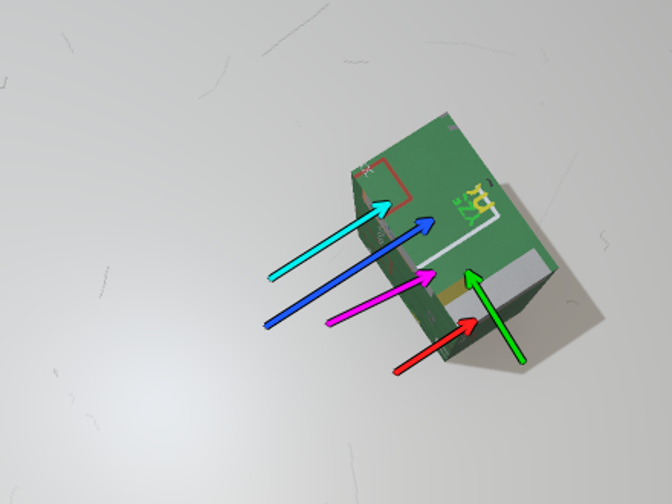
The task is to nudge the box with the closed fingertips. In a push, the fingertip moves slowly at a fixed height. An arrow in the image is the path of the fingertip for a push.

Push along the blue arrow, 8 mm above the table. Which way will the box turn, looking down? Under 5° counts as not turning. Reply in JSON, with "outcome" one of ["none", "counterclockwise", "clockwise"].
{"outcome": "clockwise"}
